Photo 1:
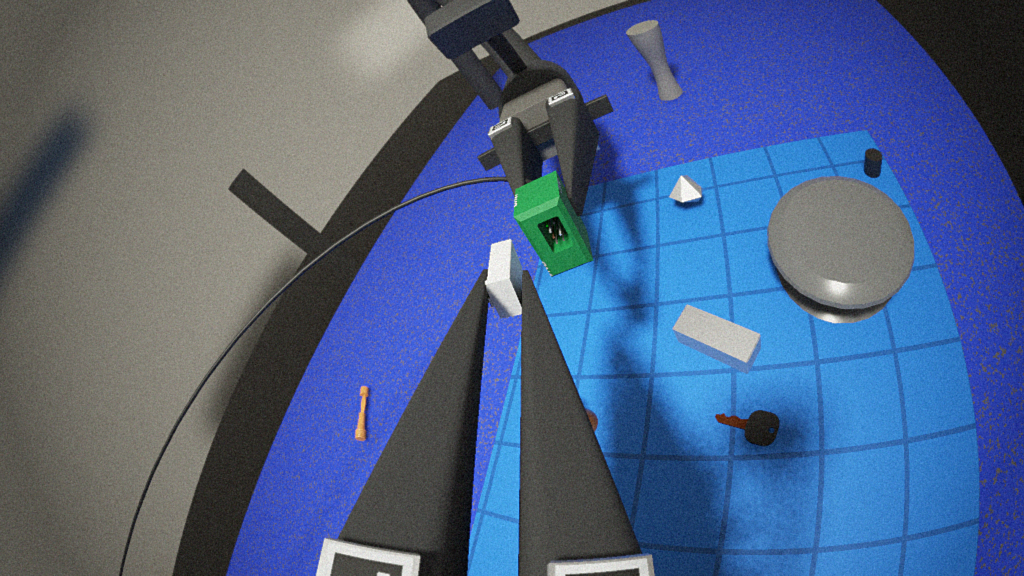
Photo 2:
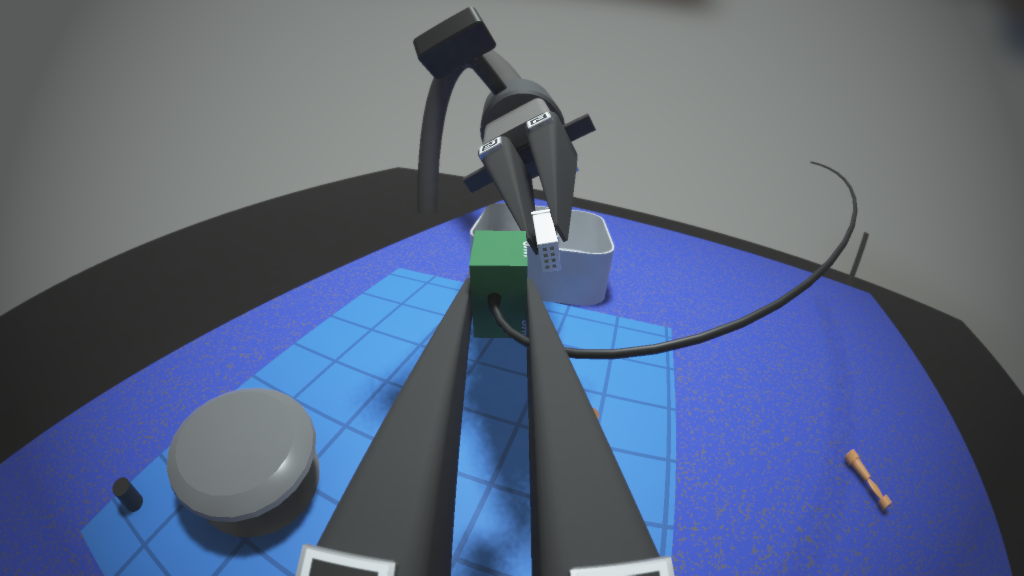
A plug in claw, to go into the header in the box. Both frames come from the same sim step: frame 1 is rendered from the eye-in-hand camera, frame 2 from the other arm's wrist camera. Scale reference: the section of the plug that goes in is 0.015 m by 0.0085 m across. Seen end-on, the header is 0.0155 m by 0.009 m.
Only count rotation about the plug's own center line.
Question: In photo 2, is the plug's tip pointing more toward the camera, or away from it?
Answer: Toward

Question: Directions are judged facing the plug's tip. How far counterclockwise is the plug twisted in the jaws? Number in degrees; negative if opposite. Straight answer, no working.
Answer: -19

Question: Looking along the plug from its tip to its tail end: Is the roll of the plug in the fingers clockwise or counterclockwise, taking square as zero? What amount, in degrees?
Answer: 19 degrees clockwise

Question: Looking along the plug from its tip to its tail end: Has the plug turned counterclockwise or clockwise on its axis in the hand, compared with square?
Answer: Clockwise

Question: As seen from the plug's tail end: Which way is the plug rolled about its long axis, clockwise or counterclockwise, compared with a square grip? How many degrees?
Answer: 19 degrees counterclockwise
